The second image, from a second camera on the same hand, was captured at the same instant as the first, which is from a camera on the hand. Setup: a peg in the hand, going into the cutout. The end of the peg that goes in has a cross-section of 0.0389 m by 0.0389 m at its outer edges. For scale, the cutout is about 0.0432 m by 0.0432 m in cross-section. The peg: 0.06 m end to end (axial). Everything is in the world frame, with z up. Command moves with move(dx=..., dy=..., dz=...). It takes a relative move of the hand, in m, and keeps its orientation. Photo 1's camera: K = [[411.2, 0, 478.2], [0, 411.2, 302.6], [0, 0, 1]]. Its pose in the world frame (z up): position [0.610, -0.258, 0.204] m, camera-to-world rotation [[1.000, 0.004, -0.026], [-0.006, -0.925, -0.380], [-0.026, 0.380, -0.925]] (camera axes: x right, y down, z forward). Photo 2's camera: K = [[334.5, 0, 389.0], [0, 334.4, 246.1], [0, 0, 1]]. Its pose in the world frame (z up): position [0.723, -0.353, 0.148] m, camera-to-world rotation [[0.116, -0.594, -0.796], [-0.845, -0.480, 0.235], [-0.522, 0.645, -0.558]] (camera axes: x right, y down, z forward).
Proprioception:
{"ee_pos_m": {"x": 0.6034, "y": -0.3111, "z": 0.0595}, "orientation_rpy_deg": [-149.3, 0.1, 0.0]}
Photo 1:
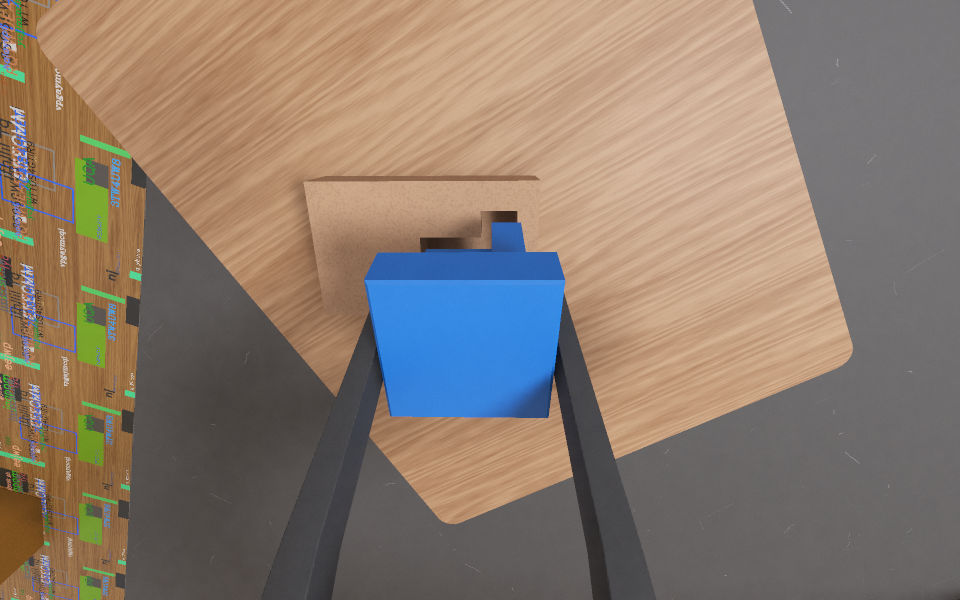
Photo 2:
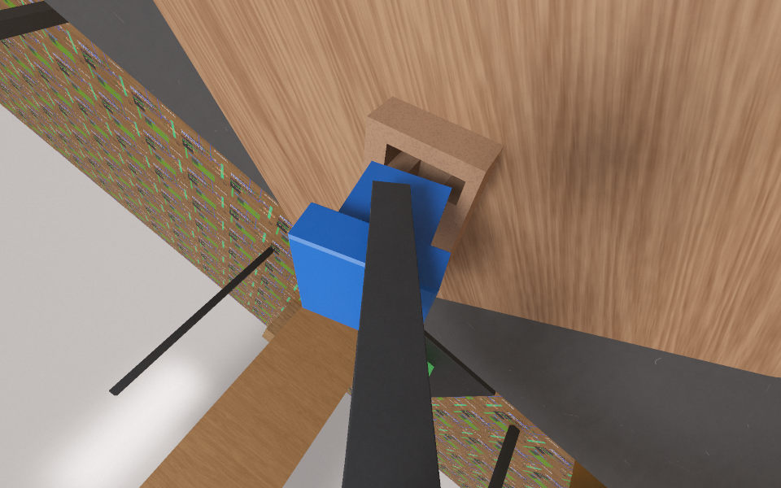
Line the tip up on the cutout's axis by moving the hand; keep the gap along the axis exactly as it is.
move(dx=-0.0026, dy=-0.0008, dz=0.0000)
